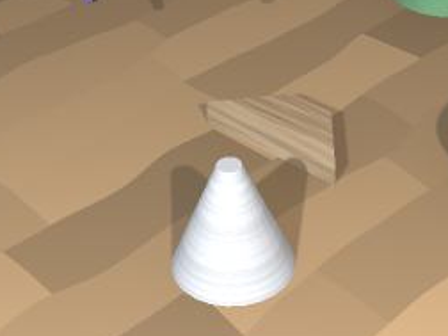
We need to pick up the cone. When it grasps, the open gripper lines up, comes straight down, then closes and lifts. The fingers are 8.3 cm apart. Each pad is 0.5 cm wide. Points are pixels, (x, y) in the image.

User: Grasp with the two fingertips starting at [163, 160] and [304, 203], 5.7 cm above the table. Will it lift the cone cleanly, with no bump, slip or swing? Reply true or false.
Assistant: true
